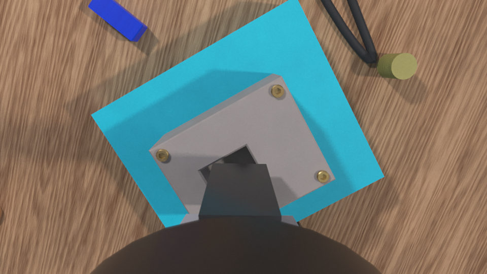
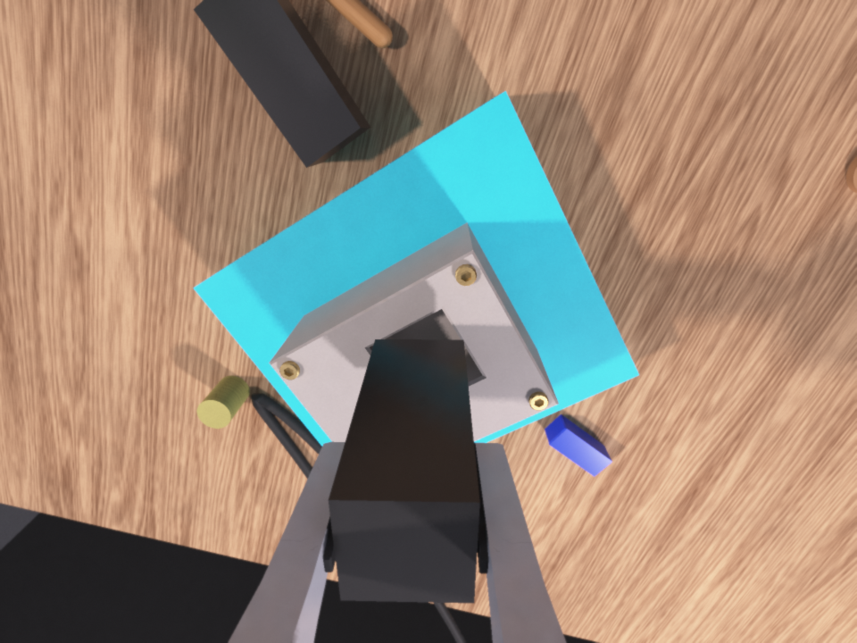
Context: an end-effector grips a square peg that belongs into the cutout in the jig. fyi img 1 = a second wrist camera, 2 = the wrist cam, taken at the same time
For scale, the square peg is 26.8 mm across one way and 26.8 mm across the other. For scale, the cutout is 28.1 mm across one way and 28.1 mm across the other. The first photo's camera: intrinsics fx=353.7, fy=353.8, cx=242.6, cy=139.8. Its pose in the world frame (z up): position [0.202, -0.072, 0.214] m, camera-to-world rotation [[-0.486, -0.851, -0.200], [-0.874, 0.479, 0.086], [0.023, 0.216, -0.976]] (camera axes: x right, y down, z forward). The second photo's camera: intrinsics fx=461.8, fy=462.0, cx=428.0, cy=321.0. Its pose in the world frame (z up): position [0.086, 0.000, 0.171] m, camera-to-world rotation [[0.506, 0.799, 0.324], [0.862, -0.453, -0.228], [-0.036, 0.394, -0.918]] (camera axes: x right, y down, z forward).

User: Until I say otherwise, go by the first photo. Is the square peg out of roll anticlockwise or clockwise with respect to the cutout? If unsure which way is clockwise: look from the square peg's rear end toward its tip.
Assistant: clockwise
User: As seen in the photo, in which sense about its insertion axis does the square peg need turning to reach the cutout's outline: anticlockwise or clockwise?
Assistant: anticlockwise
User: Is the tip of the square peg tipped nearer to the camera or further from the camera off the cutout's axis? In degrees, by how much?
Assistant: 1 deg further
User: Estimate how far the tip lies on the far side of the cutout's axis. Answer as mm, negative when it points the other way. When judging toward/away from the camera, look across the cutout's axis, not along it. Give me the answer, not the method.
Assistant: 1
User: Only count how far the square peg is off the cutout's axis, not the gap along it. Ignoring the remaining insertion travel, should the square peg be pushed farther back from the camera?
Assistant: No.
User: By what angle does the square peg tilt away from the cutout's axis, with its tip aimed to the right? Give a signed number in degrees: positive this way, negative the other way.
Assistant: 1
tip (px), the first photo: (239, 189)
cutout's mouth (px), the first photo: (235, 180)
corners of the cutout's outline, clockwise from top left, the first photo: (199, 171), (246, 146), (271, 190), (226, 214)
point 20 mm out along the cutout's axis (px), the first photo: (236, 194)
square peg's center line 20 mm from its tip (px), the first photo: (239, 203)
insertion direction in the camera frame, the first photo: [-0.02, -0.22, 0.98]
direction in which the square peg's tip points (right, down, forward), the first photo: [-0.01, -0.20, 0.98]
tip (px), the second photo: (419, 377)
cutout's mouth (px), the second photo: (426, 362)
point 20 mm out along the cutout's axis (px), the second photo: (423, 394)
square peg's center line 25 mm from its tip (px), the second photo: (415, 427)
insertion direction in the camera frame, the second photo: [0.04, -0.39, 0.92]
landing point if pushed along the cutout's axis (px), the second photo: (421, 361)
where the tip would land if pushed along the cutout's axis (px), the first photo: (238, 181)
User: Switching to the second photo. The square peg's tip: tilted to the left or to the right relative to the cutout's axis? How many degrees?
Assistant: 1 deg left
